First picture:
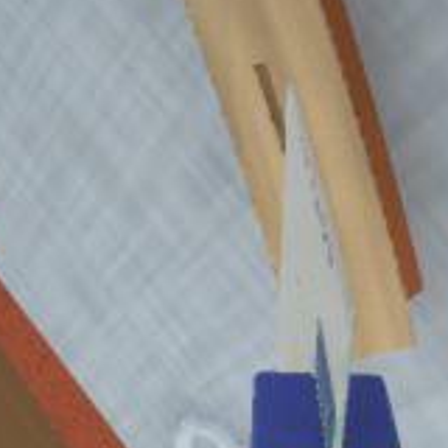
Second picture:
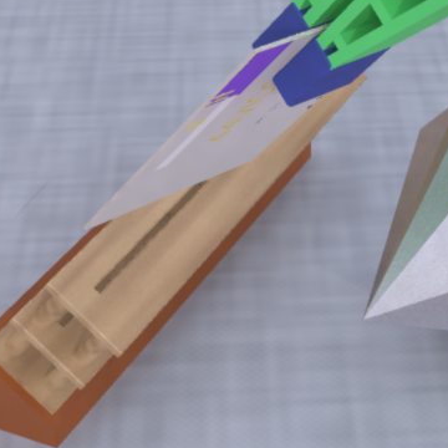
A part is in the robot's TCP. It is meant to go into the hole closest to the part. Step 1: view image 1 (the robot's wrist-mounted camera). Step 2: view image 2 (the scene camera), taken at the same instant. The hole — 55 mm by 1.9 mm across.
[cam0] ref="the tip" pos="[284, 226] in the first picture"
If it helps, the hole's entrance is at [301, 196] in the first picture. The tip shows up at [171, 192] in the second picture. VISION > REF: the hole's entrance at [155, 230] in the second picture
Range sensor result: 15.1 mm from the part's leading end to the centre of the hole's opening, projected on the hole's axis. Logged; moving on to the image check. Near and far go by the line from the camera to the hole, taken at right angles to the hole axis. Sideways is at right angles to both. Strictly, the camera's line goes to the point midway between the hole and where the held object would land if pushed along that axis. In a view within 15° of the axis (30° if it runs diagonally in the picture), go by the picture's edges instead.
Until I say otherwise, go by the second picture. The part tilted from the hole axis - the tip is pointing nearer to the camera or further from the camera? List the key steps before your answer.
Tip at [171, 192]
50 mm back along its center line: [268, 99]
If it were straight, that would be at [285, 82]
The difference has a component of 22.0 px nearer to the camera
At about 2.79 px/mm, that's 22.0 / 2.79 = 7.9 mm
Its rear end leans asin(7.9 / 50) = 9° that way, so its tip points further from the camera
Answer: further
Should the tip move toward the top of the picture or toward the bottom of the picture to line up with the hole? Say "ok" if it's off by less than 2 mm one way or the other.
down
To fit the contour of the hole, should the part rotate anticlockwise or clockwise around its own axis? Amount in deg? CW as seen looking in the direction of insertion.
anticlockwise, 18°
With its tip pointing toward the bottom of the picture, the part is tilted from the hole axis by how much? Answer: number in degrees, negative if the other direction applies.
0
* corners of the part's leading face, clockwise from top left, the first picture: [286, 91], [291, 91], [281, 347], [276, 347]
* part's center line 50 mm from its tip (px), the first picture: [305, 364]
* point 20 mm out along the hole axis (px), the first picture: [305, 220]
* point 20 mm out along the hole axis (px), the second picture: [196, 191]
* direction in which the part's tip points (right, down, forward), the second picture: [-0.54, 0.38, 0.75]
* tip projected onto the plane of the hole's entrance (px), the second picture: [141, 221]
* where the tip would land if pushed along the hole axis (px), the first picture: [283, 208]
